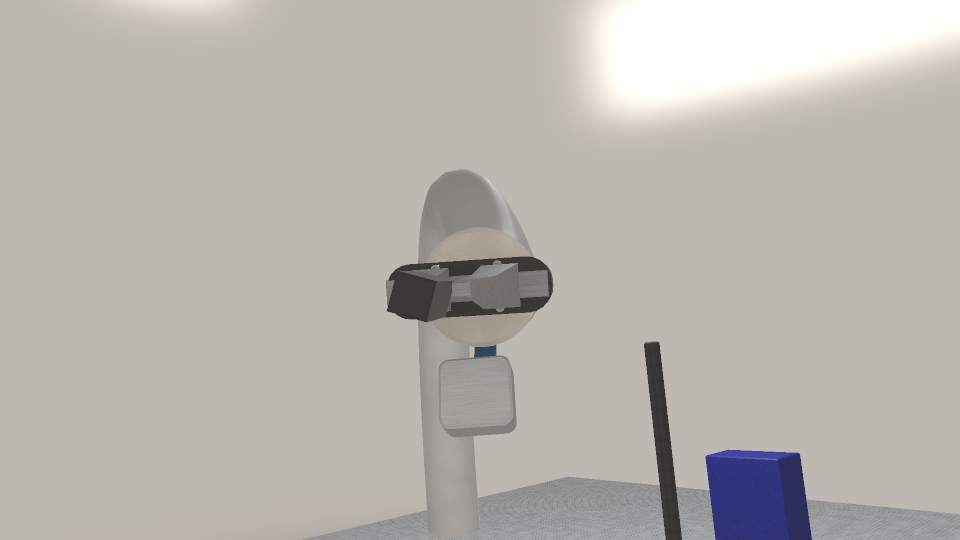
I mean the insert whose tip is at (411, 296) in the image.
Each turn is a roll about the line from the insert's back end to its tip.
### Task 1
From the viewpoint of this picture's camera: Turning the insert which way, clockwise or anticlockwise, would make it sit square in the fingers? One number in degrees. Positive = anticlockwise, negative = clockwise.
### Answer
18
